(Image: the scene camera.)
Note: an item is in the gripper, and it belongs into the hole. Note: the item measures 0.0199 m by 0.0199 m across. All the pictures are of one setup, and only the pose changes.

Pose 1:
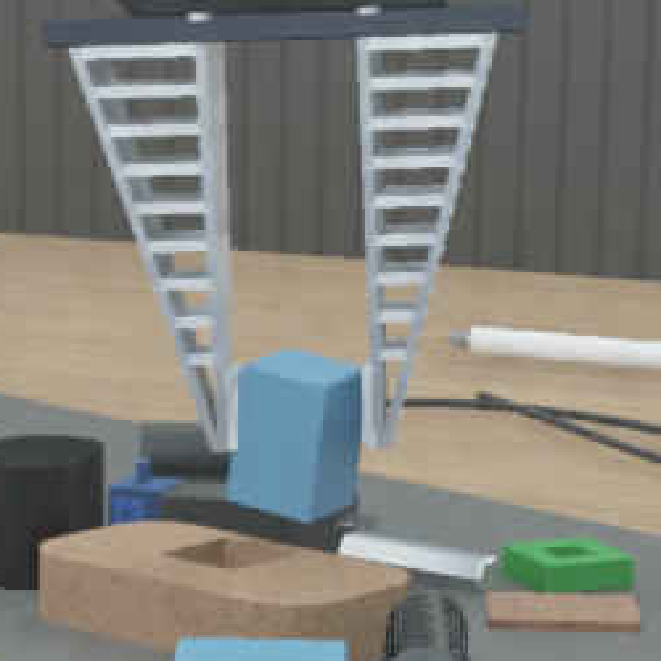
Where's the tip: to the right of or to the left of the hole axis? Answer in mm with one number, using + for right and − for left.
13

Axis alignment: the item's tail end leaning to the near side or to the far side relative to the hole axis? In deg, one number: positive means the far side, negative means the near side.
-5
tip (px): (290, 503)
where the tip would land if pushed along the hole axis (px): (289, 543)
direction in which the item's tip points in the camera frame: [-0.13, 0.94, 0.32]

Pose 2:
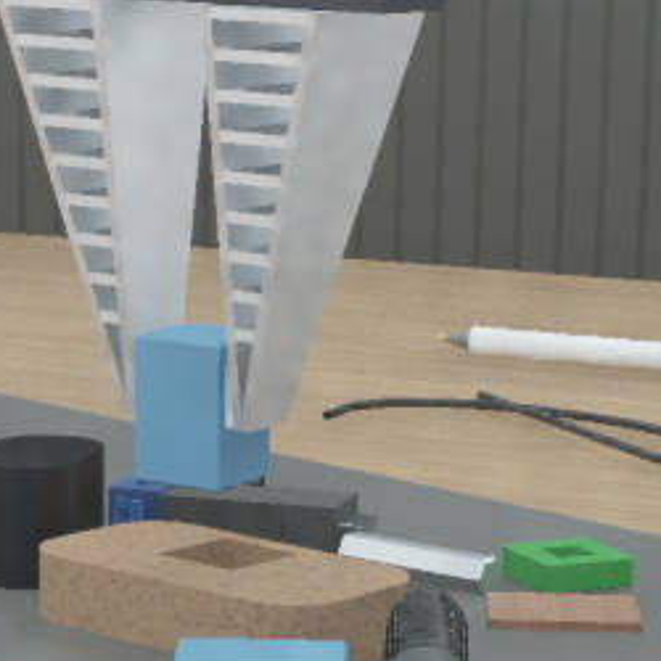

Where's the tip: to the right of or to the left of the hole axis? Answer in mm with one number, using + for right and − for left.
-5

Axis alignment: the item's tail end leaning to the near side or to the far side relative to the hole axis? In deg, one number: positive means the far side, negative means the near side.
0
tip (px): (202, 479)
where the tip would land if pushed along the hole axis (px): (201, 560)
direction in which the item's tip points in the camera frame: [-0.02, 0.97, 0.24]

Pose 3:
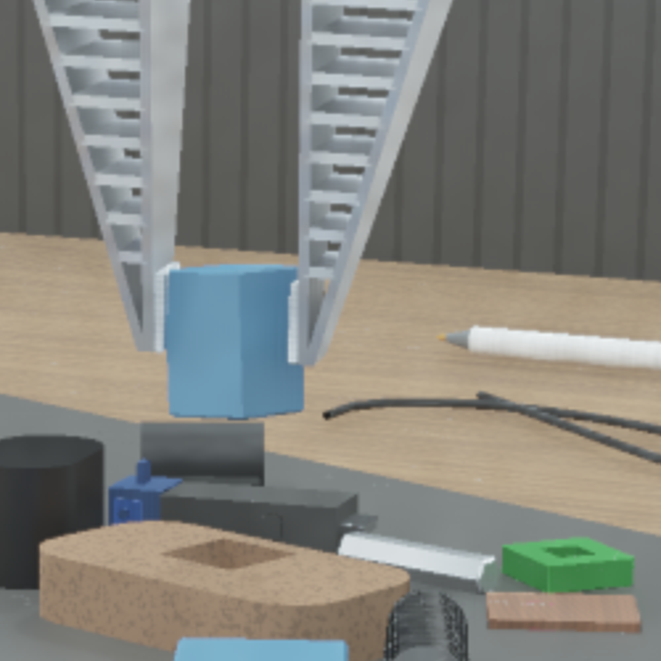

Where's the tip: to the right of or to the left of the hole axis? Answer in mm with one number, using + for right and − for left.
2

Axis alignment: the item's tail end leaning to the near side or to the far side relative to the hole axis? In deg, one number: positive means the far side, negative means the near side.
5
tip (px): (237, 414)
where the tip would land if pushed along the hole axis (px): (235, 552)
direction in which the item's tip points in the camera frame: [0.02, 0.99, 0.15]

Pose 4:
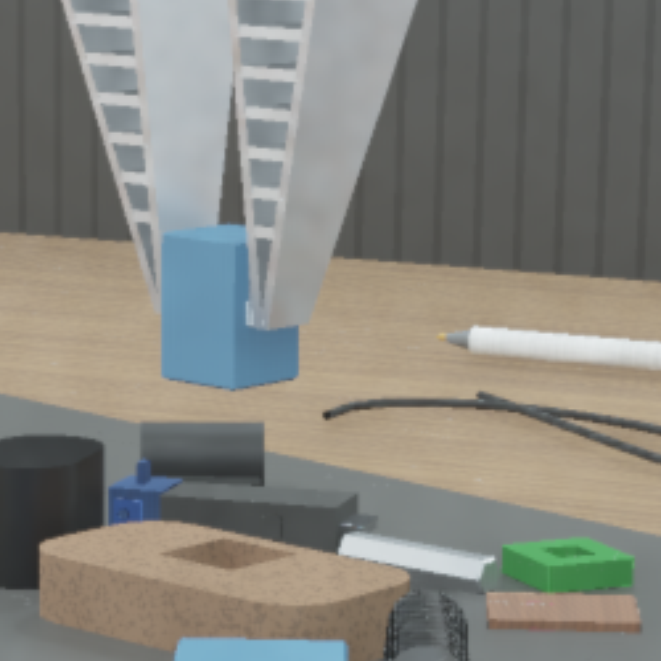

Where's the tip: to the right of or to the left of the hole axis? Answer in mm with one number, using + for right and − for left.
0

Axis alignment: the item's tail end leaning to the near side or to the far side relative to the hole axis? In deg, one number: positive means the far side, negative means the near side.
0
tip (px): (229, 379)
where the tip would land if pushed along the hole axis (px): (227, 553)
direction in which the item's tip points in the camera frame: [-0.02, 0.97, 0.24]

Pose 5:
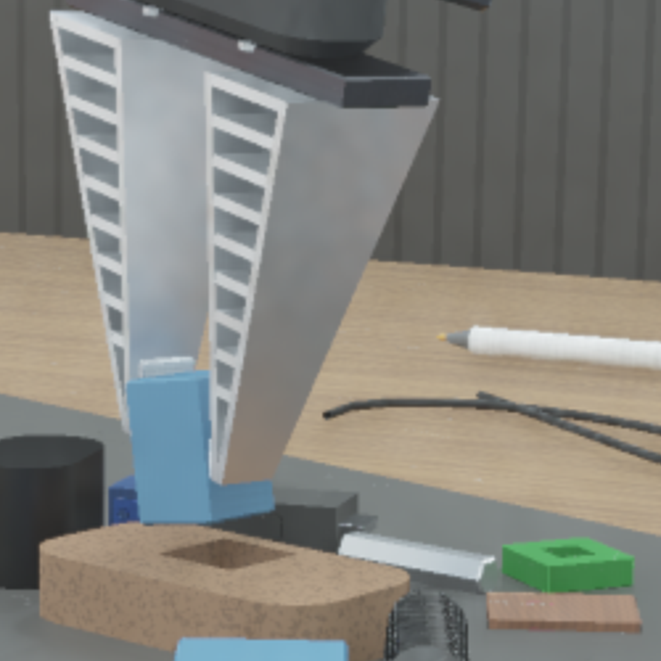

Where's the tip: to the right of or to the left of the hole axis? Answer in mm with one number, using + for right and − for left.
-4

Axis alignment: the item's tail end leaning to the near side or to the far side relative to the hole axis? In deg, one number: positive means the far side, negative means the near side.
7
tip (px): (207, 518)
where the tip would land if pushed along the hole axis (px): (207, 551)
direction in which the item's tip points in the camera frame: [0.10, 0.99, 0.12]

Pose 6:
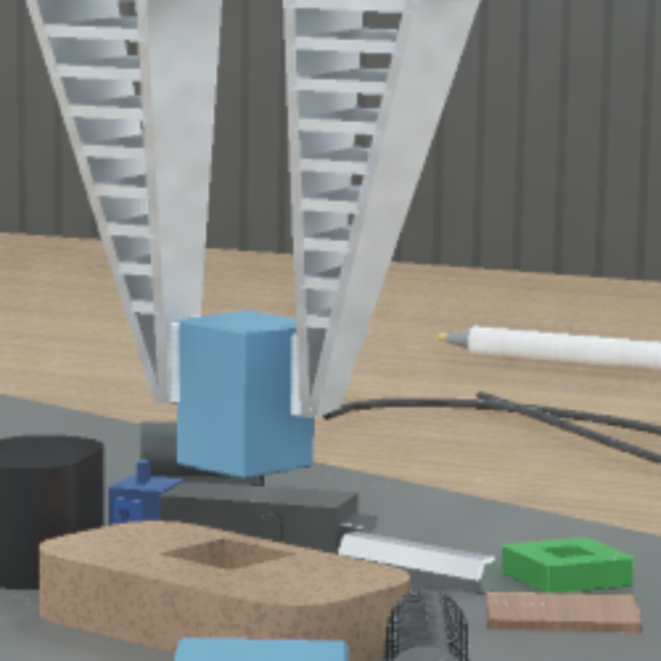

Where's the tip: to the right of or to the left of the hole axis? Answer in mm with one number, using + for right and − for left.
3

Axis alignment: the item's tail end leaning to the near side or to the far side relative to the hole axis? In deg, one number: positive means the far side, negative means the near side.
0
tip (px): (245, 466)
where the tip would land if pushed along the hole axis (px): (243, 557)
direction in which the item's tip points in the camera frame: [-0.02, 0.97, 0.24]

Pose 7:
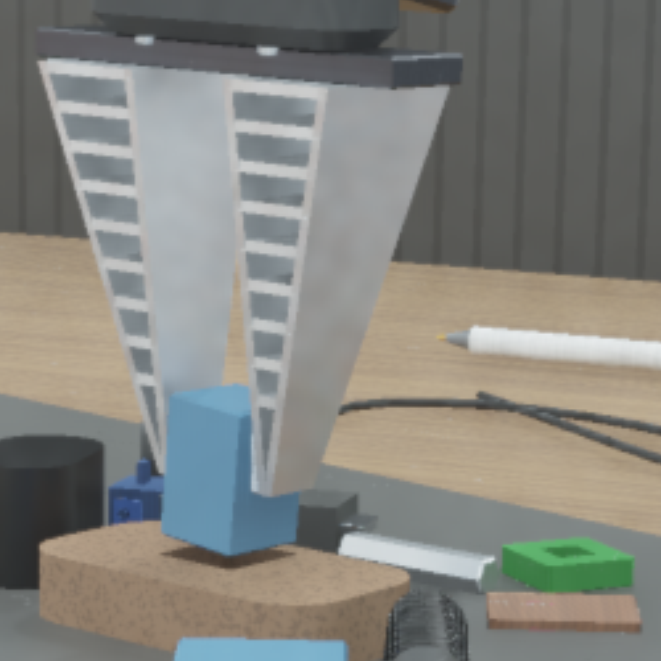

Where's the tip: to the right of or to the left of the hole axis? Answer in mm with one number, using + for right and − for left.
0

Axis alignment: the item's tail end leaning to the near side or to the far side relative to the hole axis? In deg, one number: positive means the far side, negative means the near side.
-3
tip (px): (228, 539)
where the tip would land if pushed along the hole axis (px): (227, 553)
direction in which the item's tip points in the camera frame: [-0.08, 0.96, 0.28]
